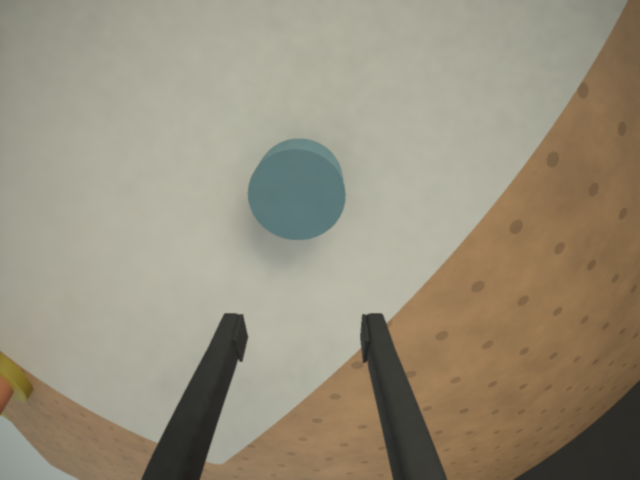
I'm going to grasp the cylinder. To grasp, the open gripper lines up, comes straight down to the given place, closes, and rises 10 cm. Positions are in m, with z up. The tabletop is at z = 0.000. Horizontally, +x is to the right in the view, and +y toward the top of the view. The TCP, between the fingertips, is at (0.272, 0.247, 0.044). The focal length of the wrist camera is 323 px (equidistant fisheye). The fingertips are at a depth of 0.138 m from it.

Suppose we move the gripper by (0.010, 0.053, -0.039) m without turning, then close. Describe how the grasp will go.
A finger hits the cylinder on the way in.

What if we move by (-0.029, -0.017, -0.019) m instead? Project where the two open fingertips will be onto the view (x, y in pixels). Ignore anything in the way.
(204, 320) and (298, 323)

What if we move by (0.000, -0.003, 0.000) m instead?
(247, 330) and (360, 330)

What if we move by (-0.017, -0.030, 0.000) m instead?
(222, 363) and (321, 367)

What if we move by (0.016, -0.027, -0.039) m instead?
(291, 312) and (378, 310)
